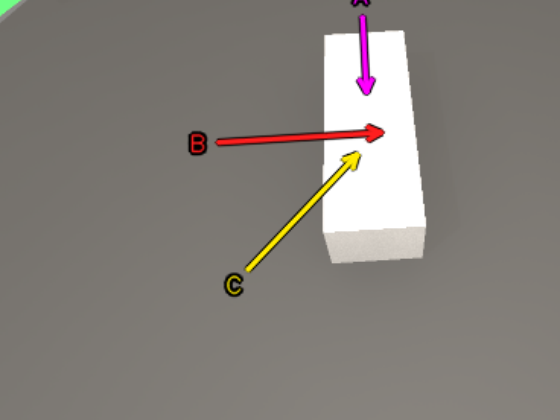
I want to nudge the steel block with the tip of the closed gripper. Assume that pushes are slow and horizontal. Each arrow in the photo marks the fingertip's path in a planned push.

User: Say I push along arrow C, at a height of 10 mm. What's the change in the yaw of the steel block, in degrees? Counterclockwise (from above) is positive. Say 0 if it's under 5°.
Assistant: 18
